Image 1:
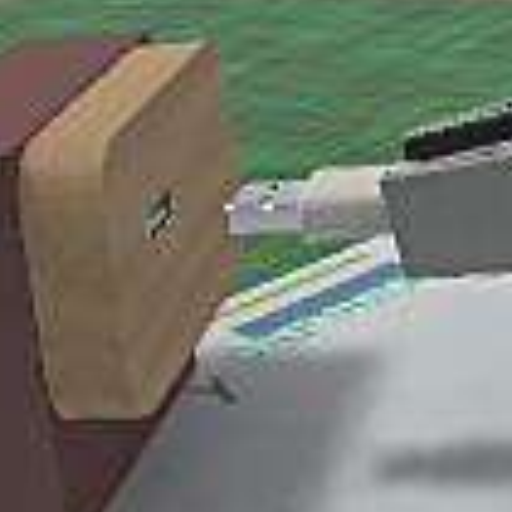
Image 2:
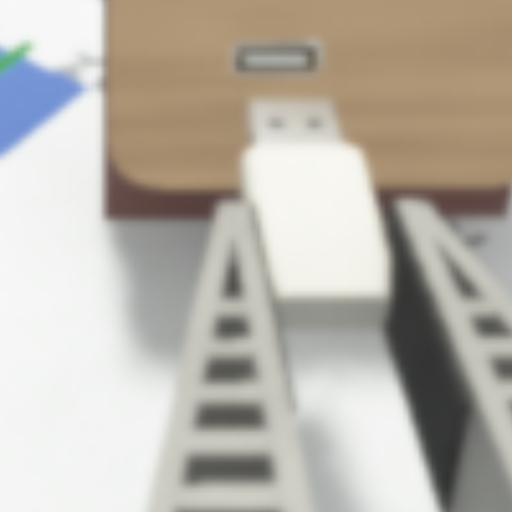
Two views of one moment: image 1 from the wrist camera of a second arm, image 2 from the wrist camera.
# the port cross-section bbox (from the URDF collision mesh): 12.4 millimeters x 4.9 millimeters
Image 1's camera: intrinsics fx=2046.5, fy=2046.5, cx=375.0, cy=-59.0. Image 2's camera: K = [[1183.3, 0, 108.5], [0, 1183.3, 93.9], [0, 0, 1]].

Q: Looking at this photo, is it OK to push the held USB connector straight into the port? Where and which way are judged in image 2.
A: Yes. It's lined up and straight, so push it straight in.
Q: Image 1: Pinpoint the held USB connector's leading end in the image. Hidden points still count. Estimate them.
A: (236,209)
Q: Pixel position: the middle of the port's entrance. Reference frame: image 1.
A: (159,214)
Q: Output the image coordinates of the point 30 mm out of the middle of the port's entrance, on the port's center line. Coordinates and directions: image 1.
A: (338,204)
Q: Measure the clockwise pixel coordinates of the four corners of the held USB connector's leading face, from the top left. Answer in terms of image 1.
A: (243,184), (246,209), (229,235), (225,208)
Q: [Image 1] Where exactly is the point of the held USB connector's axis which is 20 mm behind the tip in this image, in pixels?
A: (356,201)
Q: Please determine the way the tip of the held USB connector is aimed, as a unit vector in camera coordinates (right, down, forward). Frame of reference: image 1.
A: [-0.98, 0.08, 0.19]
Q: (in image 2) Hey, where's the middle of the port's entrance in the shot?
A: (277,58)
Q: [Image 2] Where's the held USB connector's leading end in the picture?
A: (288,110)
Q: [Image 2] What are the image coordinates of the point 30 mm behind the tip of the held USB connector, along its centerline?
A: (319,261)
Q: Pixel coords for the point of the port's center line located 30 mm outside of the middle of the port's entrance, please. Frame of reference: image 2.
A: (304,191)
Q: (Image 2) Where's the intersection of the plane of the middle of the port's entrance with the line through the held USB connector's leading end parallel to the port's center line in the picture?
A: (277,56)
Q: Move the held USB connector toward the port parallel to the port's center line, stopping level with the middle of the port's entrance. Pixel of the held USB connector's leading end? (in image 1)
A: (159,213)
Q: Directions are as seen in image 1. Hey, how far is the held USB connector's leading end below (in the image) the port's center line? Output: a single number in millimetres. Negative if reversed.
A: -0.2
